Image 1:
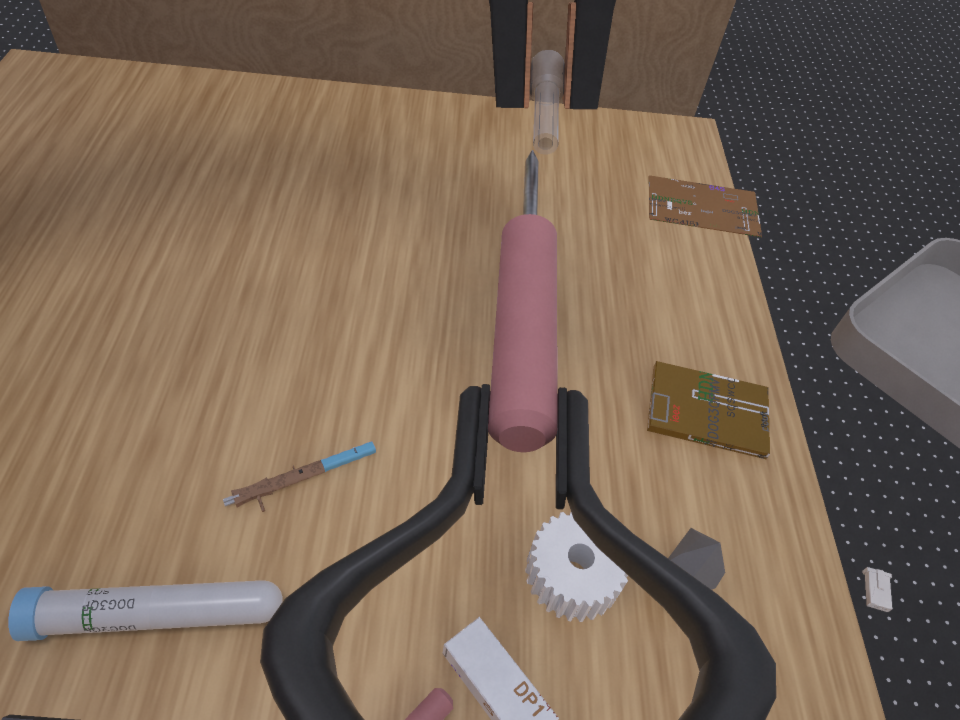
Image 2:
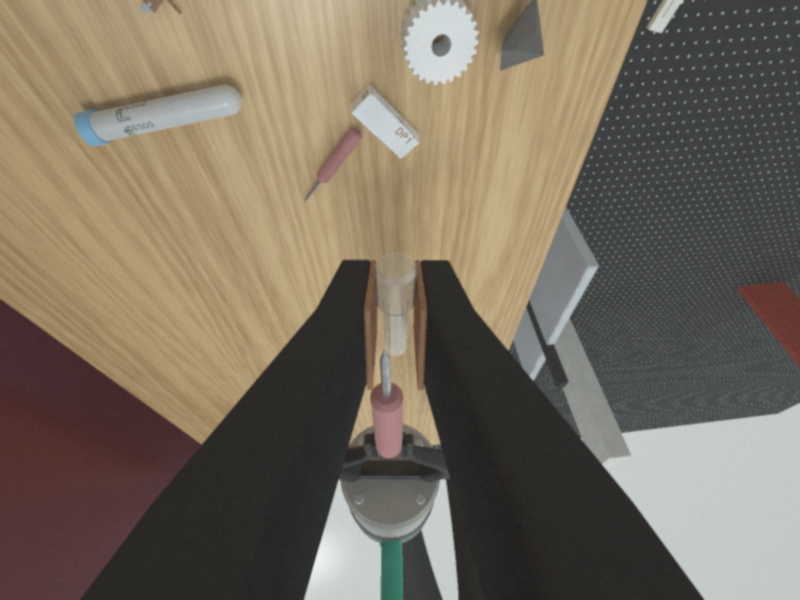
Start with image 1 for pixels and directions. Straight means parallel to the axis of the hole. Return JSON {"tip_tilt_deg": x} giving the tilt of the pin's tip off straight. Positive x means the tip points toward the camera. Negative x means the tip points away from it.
{"tip_tilt_deg": -3}

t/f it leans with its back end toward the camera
true

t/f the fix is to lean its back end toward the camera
false

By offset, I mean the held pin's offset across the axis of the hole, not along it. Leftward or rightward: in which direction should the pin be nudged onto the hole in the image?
Rightward
